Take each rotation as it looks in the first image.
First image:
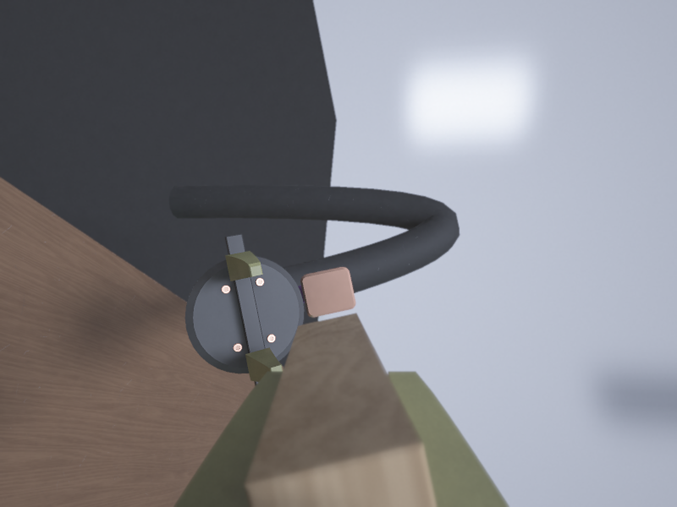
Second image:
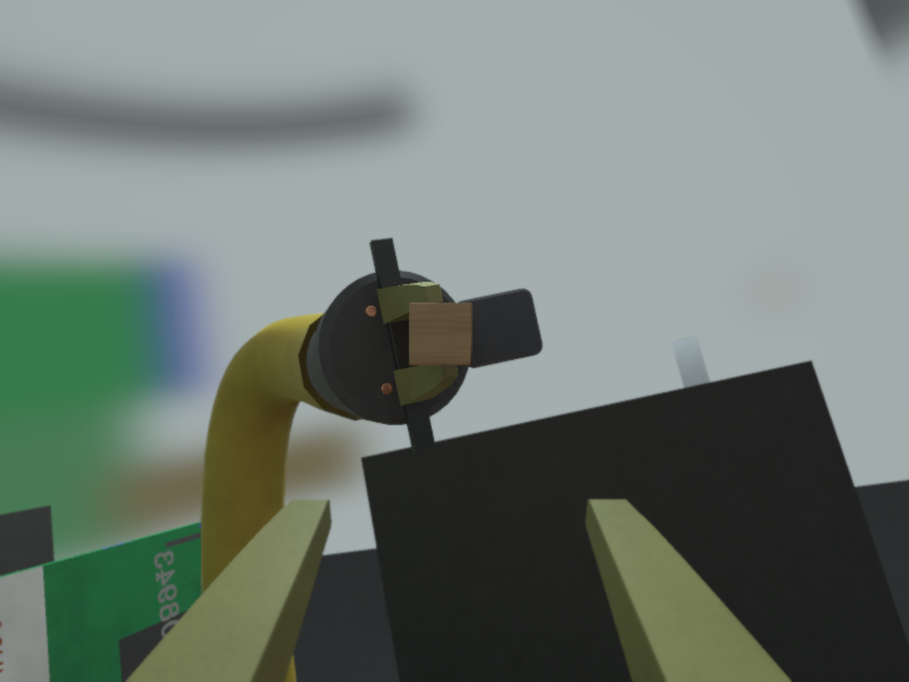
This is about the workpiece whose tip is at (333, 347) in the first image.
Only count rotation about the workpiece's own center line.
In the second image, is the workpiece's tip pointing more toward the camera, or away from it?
toward
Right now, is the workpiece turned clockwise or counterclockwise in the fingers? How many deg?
12 deg counterclockwise
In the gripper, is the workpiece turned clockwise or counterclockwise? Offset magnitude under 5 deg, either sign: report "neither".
counterclockwise
